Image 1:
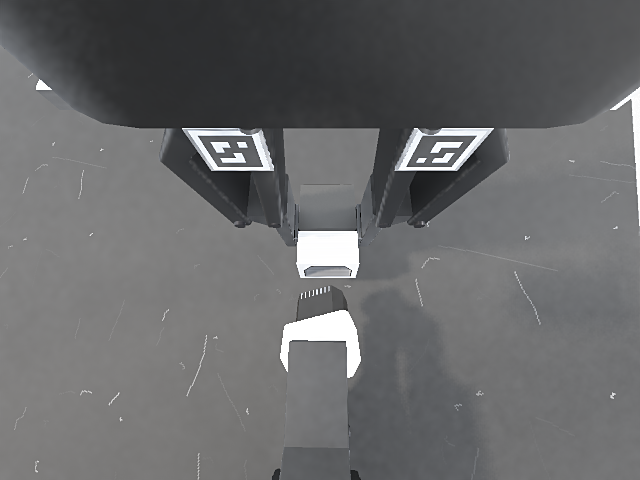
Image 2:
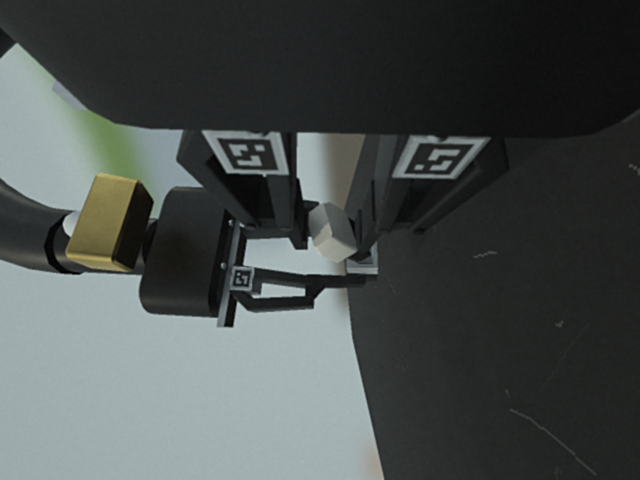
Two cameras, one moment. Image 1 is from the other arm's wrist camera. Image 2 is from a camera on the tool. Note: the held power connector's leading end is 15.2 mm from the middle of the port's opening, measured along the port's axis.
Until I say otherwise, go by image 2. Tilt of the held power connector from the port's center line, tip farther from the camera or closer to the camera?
closer

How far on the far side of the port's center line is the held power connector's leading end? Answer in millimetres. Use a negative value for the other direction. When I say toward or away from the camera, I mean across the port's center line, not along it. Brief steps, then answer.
Image 2: tip at (357, 244), port at (361, 246)
Image 1: tip at (320, 298), port at (327, 271)
Let g be the gap along the axis, d the offset away from image 2's camera, and s the offset to the right in image 2
s ≈ -2.7 mm
In image 2 it looks 1.3 mm out along the axis: 0.31 g + 0.95 d + 0.02 s = 1.3
In image 1 it looks 13.6 mm out along the axis: 0.94 g - 0.04 d + 0.34 s = 13.6
Solving: g = 15.3 mm, d = -3.6 mm
=> -3.6

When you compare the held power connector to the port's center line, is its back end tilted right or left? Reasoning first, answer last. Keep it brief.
Tip at (357, 244)
30 mm back along its center line: (328, 229)
If it were straight, that would be at (354, 227)
The difference has a component of 26.0 px left
At about 1.8 px/mm, that's 26.0 / 1.8 = 14.4 mm
Its back end leans asin(14.4 / 30) = 29° that way, so its tip points right
=> left

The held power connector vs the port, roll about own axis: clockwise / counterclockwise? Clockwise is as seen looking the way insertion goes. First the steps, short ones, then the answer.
Across its tip, its midline runs from (348, 249) to (365, 239)
Matched to the port, that would run from (348, 246) to (366, 242)
So it's rolled about 19° counterclockwise
=> counterclockwise

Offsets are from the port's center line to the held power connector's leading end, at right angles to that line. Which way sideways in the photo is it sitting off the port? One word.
left
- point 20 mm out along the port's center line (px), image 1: (328, 308)
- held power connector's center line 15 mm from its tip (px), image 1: (320, 322)
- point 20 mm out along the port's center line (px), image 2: (360, 236)
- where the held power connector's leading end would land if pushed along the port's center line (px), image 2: (358, 251)
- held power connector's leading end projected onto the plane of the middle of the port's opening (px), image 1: (320, 270)
